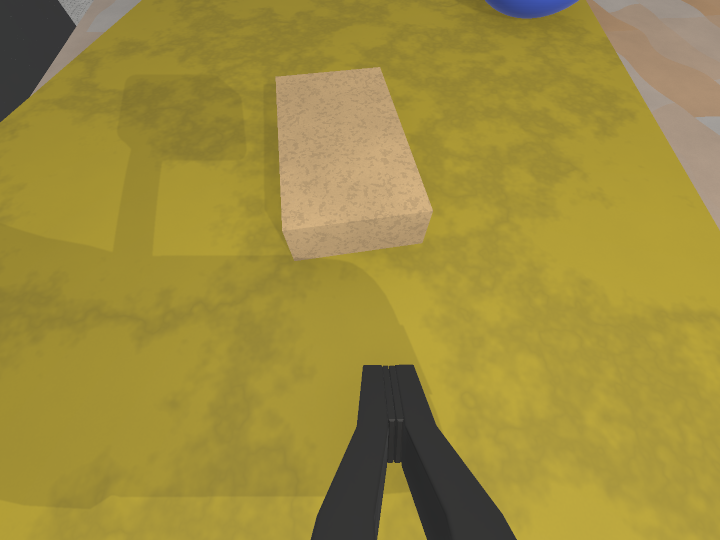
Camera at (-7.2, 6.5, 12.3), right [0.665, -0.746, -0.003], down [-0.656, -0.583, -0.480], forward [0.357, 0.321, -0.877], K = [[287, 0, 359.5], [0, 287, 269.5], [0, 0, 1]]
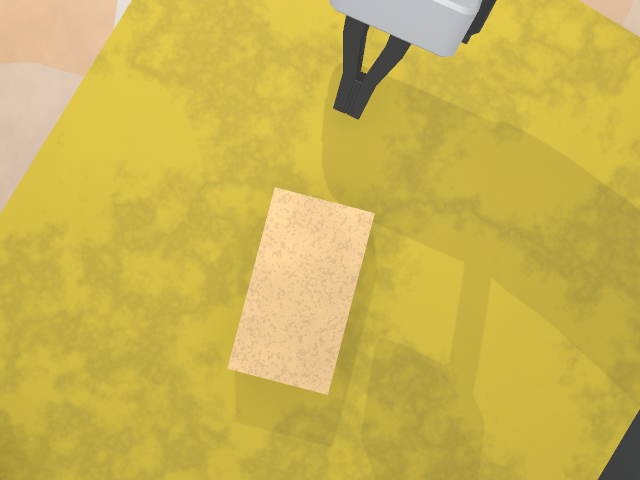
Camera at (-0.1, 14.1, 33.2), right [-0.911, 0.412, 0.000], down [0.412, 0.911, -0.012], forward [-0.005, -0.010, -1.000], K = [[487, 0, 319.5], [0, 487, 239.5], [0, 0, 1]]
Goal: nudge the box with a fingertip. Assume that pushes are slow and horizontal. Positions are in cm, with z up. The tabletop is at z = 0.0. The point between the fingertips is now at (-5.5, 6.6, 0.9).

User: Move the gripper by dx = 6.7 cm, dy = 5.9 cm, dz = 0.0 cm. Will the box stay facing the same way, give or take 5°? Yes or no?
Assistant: No

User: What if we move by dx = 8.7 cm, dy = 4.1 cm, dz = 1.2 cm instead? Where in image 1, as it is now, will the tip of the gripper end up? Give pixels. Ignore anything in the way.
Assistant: (437, 178)
